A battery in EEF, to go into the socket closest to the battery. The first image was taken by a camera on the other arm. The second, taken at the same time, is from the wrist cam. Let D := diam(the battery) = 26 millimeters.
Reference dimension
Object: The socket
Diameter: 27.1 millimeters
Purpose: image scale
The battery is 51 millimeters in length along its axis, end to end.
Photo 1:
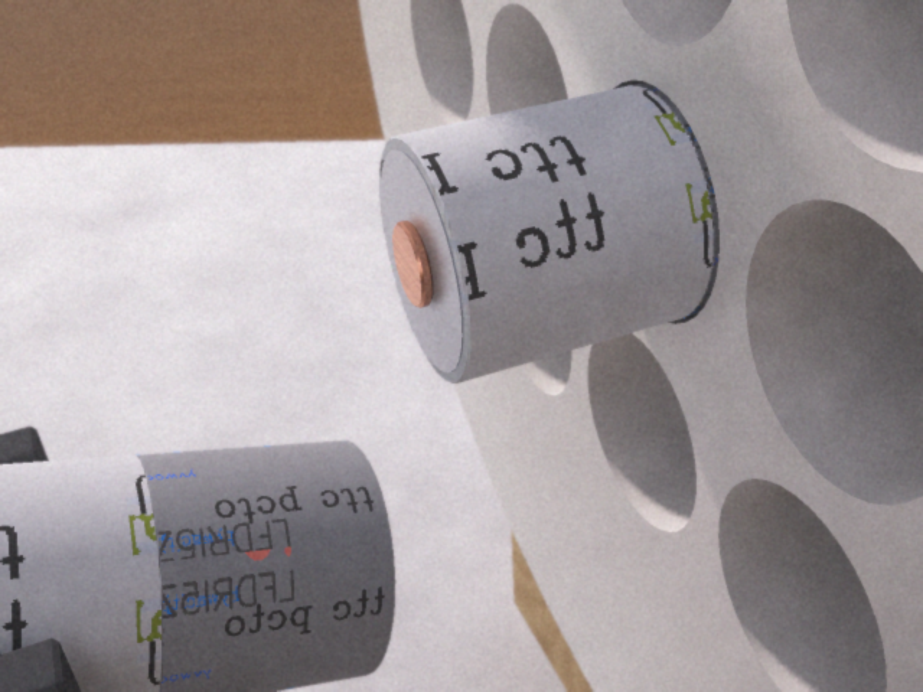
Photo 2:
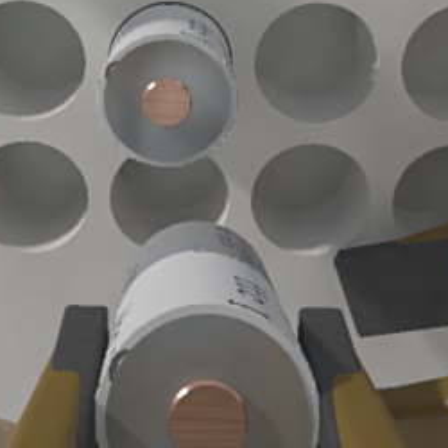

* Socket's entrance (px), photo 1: [637, 429]
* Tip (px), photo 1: [354, 555]
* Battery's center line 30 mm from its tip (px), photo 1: [70, 590]
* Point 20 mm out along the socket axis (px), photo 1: [493, 475]
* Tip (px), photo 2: [196, 295]
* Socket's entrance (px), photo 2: [169, 199]
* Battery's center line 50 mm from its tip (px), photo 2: [207, 418]
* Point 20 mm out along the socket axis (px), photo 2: [167, 242]
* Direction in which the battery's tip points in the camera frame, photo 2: [0.00, 0.07, 1.00]
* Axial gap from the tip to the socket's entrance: 40 mm
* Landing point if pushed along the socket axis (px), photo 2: [194, 198]
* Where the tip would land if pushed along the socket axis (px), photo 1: [660, 454]
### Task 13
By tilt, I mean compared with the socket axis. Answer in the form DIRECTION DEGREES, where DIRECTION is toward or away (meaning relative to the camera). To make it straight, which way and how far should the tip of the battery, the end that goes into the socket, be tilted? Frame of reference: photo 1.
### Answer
toward 12
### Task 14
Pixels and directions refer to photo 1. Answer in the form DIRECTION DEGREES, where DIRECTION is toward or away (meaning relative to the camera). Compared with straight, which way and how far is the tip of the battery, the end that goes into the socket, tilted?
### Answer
away 12
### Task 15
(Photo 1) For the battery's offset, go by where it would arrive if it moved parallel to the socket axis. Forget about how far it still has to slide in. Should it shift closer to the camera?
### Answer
No
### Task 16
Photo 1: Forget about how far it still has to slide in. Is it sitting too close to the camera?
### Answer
Yes
